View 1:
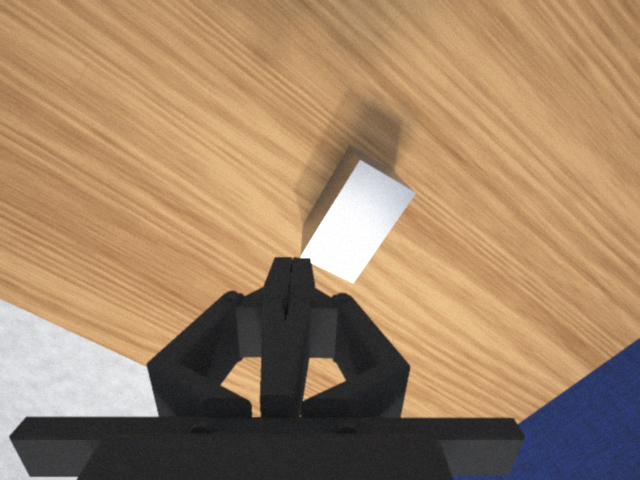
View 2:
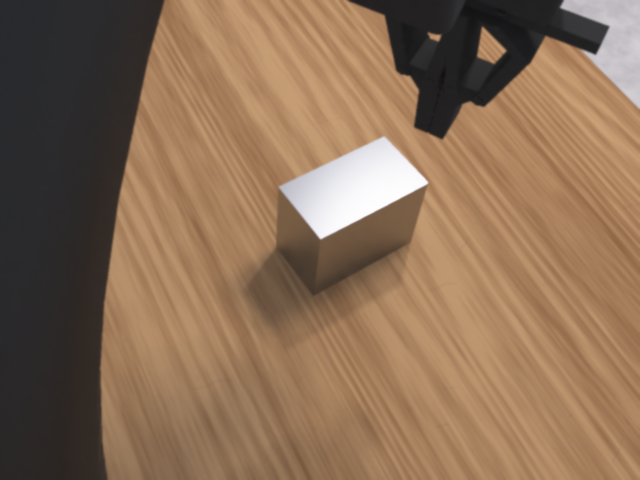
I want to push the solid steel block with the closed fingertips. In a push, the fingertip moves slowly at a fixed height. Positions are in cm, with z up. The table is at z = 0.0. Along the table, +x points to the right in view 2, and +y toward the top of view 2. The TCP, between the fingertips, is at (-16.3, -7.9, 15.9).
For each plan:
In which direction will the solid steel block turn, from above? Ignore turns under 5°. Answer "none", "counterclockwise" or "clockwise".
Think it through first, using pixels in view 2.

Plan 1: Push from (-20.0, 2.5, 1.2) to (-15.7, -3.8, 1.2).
Center of mass: (348, 216)
Path: (339, 154) to (400, 222)
Looking along the push, its line passes 4.0 cm left of the center of mass.
Pushing on the left turns it clockwise.
Answer: clockwise
